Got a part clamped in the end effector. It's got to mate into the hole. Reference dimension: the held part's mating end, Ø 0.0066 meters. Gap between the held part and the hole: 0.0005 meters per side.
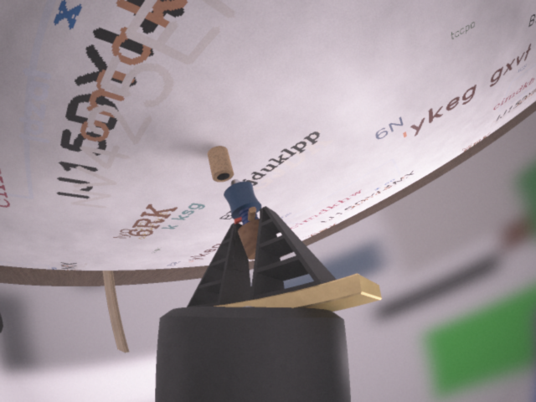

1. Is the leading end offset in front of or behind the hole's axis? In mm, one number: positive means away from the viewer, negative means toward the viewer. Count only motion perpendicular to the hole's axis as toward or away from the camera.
4.5
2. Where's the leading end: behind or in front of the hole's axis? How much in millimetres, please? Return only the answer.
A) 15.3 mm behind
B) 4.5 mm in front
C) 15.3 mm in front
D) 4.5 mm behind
D
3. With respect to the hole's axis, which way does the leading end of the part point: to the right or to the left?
left
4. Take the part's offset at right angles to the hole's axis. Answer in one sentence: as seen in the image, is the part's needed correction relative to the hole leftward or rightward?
Its needed correction is leftward.
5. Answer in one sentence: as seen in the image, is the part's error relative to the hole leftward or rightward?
Its error is rightward.
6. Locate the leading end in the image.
(234, 181)
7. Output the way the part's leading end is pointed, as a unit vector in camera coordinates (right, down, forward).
[-0.38, -0.82, 0.43]
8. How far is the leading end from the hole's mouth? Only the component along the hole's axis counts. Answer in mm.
2.3 mm
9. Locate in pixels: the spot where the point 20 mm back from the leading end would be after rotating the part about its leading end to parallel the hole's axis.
(243, 212)
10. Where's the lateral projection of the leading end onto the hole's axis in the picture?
(224, 180)
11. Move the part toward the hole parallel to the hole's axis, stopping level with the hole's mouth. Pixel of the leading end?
(233, 178)
